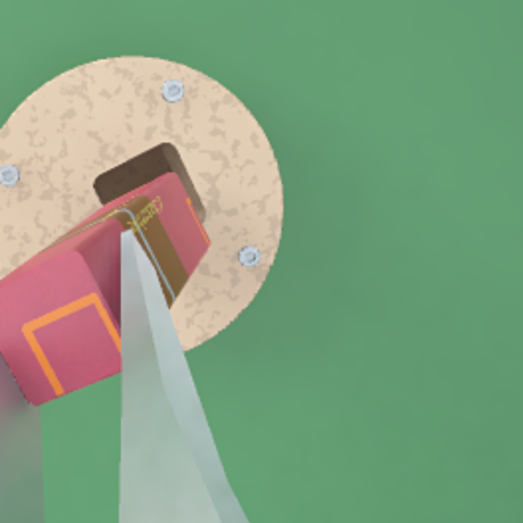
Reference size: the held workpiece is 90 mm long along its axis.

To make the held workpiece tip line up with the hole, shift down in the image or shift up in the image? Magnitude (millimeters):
up, 5.8 mm
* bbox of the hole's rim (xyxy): [89, 137, 210, 260]
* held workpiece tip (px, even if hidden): (156, 225)
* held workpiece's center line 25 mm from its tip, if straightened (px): (167, 238)
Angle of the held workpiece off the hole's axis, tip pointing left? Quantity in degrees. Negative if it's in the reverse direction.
-18
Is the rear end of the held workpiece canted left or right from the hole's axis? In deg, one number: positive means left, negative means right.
18
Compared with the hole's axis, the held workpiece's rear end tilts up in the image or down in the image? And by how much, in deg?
down, 5°
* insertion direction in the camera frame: [0.01, -0.22, 0.98]
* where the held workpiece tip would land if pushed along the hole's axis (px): (151, 219)
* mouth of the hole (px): (149, 200)
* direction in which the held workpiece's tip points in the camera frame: [0.32, -0.30, 0.90]
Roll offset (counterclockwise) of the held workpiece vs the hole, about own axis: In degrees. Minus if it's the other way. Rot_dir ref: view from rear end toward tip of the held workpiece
2
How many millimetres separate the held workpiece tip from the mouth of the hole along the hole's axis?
Hard to tell when looking along the axis: probably 10 to 35 mm. A look from the side would settle it.
